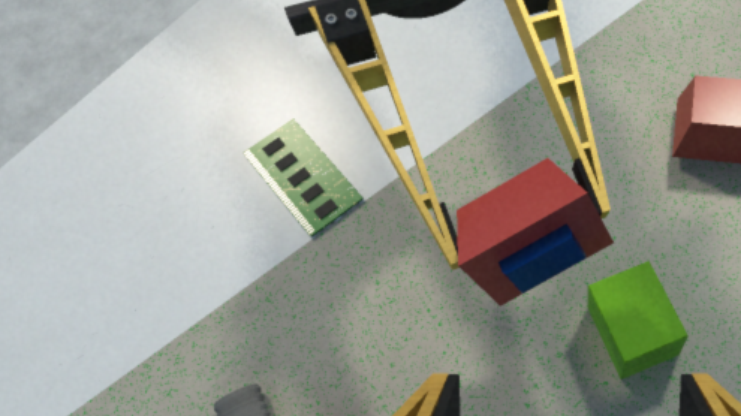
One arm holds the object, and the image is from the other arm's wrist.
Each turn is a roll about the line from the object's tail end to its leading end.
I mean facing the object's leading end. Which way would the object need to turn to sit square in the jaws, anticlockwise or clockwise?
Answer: clockwise
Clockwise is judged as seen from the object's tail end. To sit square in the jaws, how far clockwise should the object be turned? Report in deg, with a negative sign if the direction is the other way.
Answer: -18
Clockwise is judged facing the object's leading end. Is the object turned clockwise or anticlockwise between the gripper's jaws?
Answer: anticlockwise
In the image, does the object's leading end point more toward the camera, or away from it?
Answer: toward
